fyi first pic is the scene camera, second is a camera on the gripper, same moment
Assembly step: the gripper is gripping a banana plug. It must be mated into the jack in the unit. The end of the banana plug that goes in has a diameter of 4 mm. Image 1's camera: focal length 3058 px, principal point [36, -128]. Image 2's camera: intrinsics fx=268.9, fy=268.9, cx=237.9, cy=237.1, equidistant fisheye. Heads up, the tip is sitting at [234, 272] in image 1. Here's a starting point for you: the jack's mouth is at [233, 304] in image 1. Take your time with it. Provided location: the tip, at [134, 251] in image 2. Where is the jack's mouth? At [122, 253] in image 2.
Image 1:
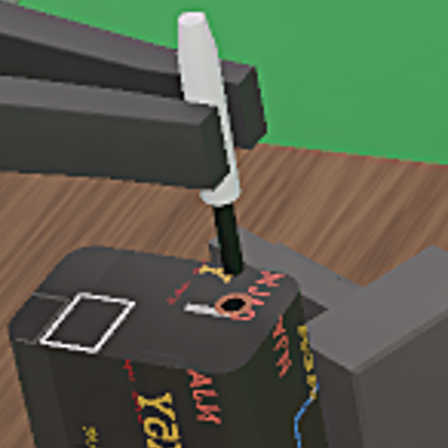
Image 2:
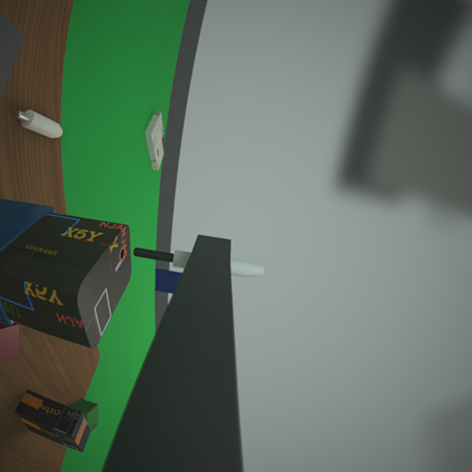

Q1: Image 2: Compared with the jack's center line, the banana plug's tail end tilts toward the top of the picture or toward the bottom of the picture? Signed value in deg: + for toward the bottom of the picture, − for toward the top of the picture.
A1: 0
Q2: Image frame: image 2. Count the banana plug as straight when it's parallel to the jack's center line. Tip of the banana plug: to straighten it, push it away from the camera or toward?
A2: Away
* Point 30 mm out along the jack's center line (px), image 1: [207, 171]
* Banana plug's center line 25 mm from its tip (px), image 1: [215, 162]
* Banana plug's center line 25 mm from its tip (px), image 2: [190, 260]
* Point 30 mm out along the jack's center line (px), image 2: [187, 265]
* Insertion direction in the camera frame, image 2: [-0.99, -0.15, -0.07]
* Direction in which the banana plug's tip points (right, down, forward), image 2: [-0.98, -0.15, -0.11]
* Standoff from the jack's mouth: 0.0058 m
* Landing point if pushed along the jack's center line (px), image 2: [121, 249]
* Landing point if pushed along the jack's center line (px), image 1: [239, 297]
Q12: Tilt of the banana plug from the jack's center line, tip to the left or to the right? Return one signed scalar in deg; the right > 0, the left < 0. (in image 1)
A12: -1
